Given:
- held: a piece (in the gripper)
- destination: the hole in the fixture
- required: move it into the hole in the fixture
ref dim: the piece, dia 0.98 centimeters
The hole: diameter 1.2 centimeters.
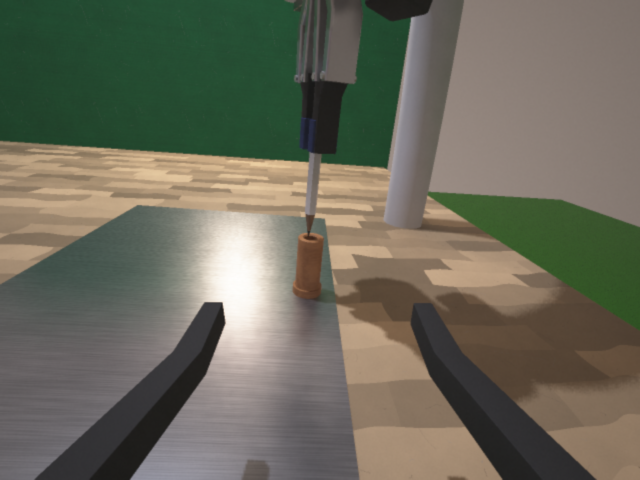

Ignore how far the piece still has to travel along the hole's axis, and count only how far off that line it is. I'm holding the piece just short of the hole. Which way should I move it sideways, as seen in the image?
Right.
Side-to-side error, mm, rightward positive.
-2.4 mm
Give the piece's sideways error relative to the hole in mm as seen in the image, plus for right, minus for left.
-2.4 mm
